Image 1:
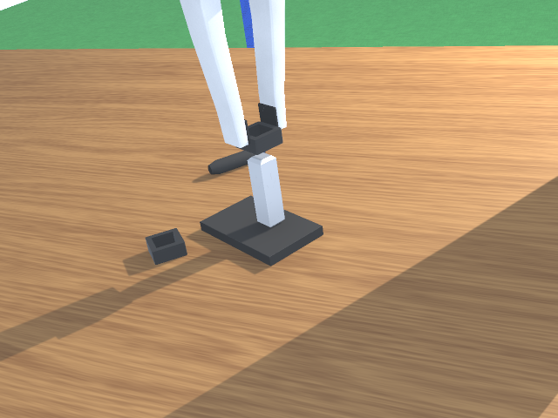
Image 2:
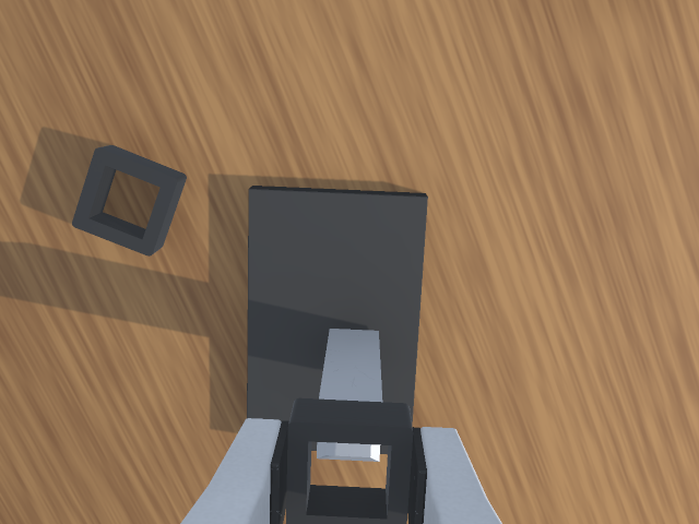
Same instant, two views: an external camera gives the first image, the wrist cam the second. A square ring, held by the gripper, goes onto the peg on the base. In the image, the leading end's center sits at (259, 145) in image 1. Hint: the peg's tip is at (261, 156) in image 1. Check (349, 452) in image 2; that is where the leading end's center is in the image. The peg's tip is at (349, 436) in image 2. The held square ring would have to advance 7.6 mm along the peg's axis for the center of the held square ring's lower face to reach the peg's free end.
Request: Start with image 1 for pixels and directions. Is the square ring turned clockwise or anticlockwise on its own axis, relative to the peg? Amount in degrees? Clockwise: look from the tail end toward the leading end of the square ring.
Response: 0°
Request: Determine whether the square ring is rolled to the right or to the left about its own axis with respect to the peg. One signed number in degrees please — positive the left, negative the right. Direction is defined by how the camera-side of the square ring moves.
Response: 0
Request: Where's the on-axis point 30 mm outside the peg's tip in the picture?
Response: (254, 112)
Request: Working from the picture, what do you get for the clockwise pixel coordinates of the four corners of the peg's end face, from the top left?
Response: (251, 157), (261, 152), (271, 155), (260, 160)
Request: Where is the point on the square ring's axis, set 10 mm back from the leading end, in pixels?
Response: (257, 130)
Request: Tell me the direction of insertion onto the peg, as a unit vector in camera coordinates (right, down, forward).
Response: [0.13, 0.87, 0.48]
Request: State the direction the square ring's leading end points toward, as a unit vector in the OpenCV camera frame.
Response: [0.13, 0.87, 0.48]
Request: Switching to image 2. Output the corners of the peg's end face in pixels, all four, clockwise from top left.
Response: (327, 414), (372, 416), (370, 457), (325, 455)
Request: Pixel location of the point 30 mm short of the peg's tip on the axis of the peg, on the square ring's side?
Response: (344, 523)
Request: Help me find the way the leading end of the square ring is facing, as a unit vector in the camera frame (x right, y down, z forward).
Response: [0.02, -0.24, 0.97]
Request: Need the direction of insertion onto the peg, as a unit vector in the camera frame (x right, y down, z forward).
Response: [0.02, -0.23, 0.97]
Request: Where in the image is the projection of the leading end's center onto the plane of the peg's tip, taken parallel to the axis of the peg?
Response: (350, 434)
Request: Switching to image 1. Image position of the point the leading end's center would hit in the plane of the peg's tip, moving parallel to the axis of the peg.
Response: (261, 155)
